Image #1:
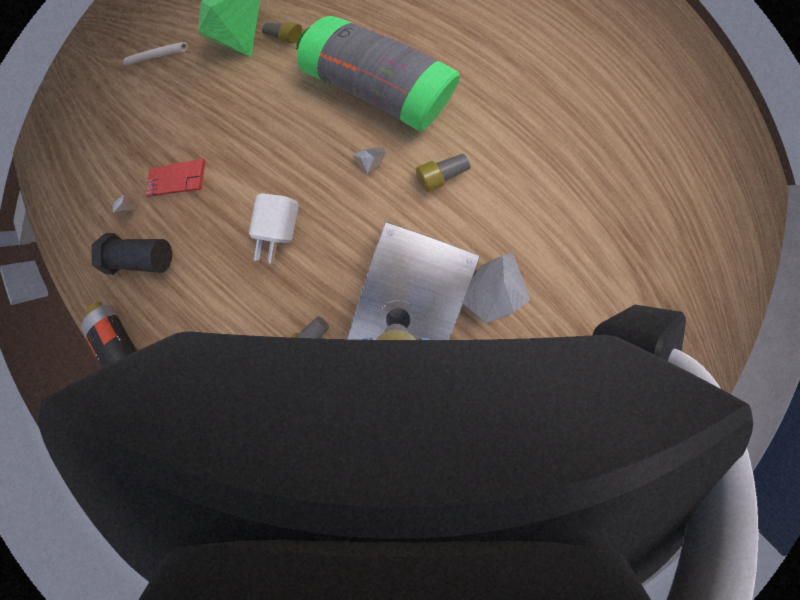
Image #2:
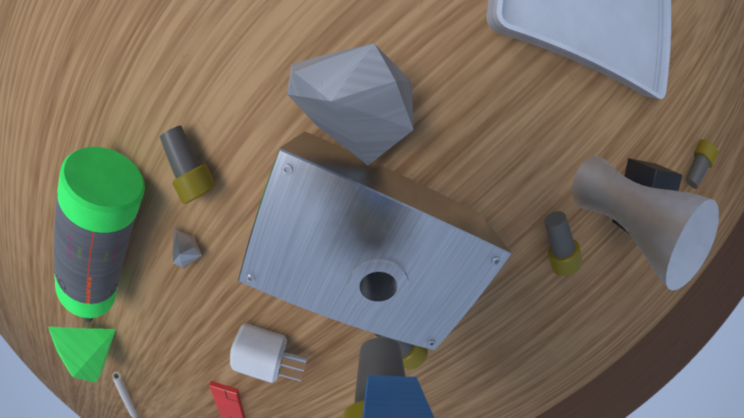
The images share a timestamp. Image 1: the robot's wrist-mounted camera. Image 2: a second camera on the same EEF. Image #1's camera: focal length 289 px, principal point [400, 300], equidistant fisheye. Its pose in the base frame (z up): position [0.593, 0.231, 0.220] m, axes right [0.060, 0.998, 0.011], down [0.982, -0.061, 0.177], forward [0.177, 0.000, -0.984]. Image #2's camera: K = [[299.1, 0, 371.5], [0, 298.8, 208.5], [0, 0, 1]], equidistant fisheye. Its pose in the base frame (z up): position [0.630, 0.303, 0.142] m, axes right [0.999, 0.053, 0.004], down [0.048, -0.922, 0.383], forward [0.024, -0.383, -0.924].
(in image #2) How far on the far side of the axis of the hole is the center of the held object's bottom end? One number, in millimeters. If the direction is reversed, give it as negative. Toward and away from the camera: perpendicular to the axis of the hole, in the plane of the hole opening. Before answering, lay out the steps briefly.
Image #2: leading end at [380, 350], hole at [378, 287]
Image #1: leading end at [396, 335], hole at [398, 320]
Let g be the gap along the axis, d the offset away from image #2's camera, and s the offset to the right in image #2
s ≈ -0.1 mm
In image #2 it looks 20.8 mm out along the axis: 0.61 g + 0.79 d = 20.8
In image #1 it looks -1.2 mm across the axis (right is positive): -0.99 d + 0.14 s = -1.2
Solving: g = 32.5 mm, d = 1.2 mm
So: 1.2
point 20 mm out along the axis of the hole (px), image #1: [398, 329]
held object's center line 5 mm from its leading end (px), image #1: [396, 338]
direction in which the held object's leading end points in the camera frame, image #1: [-0.01, -0.18, 0.98]
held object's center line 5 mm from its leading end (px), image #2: [380, 362]
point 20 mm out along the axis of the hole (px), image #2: [379, 321]
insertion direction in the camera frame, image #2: [0.00, -0.38, 0.92]
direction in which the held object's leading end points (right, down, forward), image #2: [0.00, -0.38, 0.92]
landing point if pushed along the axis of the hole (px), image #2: [378, 289]
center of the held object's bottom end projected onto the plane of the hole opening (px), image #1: [396, 320]
